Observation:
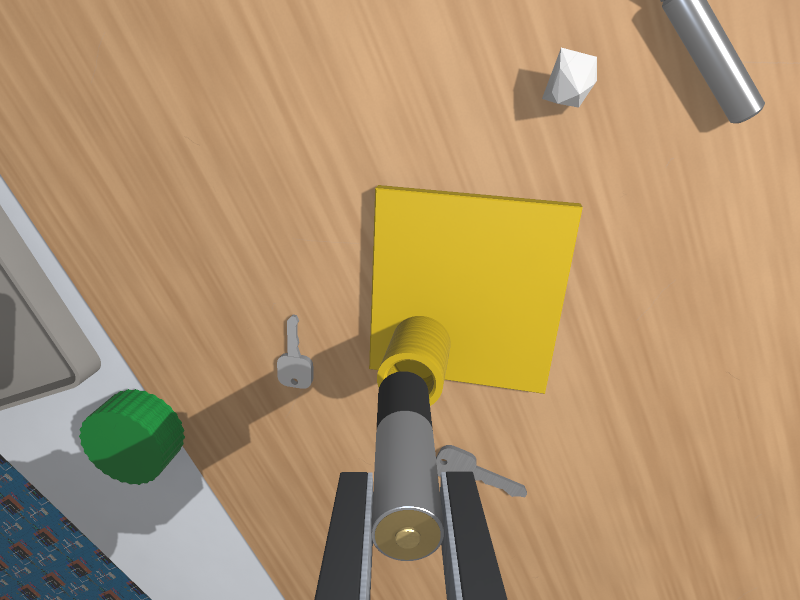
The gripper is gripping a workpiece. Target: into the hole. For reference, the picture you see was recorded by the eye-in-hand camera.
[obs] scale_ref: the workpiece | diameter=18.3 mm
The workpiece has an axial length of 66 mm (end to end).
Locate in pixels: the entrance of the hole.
x=409, y=382

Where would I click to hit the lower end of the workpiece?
x=403, y=392

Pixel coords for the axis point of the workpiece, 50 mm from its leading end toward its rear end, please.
x=406, y=491

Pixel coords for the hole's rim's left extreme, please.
x=386, y=375

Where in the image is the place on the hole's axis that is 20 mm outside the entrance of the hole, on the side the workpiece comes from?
x=401, y=411

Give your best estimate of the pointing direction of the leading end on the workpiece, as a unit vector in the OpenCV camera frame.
[-0.01, -0.38, 0.92]

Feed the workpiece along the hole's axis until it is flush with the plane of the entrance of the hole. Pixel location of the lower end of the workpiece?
x=411, y=366

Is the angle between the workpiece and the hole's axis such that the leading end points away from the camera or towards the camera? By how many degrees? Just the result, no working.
Away, 4°

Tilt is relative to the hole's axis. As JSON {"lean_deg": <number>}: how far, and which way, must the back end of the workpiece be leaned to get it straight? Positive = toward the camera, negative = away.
{"lean_deg": -4}

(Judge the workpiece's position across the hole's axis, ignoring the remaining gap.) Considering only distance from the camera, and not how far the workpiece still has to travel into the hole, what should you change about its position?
Move it farther from the camera

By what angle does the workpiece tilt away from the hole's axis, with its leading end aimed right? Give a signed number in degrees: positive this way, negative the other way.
-10

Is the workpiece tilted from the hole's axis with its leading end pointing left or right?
Left

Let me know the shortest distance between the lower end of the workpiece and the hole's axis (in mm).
7.7 mm
